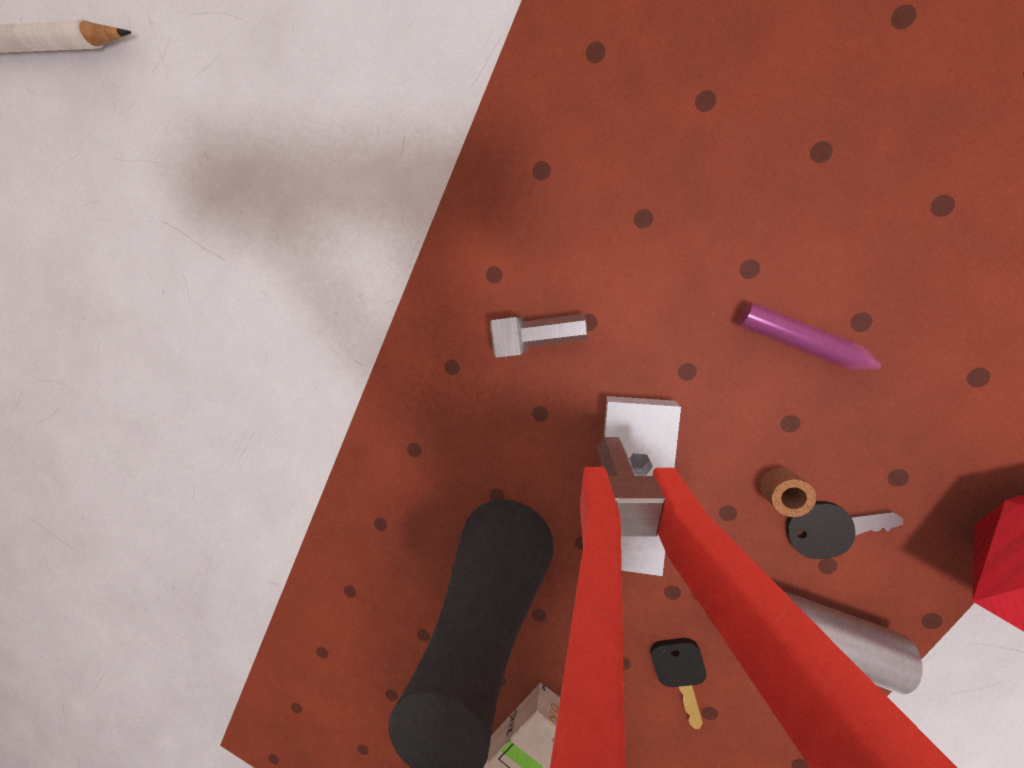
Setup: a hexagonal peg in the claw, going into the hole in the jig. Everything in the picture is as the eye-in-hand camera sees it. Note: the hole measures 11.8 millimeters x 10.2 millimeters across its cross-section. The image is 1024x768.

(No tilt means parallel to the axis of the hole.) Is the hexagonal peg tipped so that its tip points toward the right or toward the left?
Its tip points toward the left.
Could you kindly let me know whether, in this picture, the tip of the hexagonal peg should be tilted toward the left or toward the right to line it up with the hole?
The tip should be tilted toward the right.
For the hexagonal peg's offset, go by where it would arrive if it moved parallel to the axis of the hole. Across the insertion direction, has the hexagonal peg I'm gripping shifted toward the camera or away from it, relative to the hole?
It has shifted toward the camera.
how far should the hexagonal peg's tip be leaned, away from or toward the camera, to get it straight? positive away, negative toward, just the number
+18°
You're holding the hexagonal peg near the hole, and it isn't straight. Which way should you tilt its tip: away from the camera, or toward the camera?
away
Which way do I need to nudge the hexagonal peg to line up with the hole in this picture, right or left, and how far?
Right, 9.8 mm
